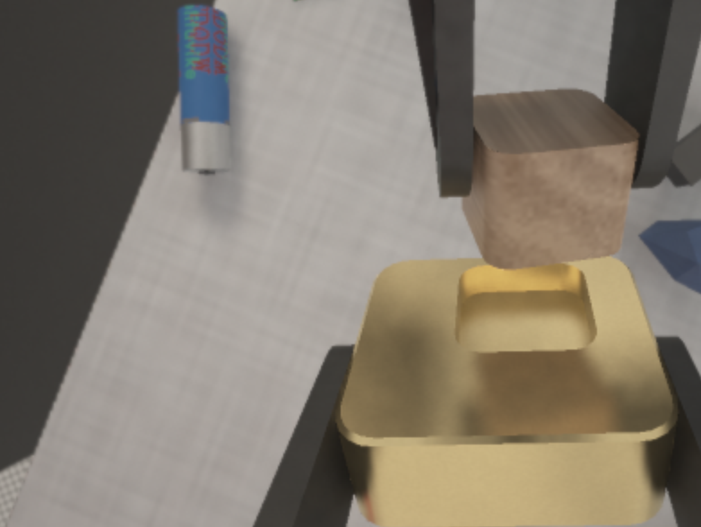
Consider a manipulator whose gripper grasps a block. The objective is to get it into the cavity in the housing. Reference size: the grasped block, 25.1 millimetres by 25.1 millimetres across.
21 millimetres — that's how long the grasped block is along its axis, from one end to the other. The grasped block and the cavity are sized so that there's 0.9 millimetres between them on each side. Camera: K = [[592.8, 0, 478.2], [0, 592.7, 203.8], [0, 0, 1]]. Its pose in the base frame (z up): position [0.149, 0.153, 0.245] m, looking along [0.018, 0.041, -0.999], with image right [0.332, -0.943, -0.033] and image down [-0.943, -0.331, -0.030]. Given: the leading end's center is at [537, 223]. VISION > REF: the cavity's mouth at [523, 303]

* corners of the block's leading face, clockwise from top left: [457, 197], [575, 184], [630, 253], [488, 273]
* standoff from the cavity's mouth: 18.9 mm
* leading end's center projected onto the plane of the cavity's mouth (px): [537, 304]
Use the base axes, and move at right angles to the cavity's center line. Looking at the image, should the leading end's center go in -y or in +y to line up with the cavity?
+y
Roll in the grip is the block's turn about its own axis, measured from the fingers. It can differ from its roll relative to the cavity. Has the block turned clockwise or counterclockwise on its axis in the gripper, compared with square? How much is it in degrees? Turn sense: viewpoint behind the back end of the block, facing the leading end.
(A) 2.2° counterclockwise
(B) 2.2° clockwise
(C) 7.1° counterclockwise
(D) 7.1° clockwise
C
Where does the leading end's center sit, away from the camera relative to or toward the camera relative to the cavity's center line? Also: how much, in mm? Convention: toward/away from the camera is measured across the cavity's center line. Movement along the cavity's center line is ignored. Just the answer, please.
toward, 0.2 mm
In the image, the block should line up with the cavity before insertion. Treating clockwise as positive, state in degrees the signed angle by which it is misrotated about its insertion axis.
-14.7°
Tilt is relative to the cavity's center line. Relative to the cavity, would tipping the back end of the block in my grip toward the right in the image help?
No
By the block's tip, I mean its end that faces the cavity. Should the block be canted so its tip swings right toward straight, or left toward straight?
Right
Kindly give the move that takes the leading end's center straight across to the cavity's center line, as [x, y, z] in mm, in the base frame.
[-0.9, 2.8, -0.3]
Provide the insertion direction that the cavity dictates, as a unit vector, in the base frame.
[-0.79, -0.32, -0.52]
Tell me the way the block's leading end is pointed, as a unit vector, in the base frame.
[-0.81, -0.25, -0.54]
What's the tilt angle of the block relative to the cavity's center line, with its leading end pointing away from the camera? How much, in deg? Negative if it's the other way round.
0.9
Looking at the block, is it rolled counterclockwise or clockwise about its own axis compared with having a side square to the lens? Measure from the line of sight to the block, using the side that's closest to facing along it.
counterclockwise
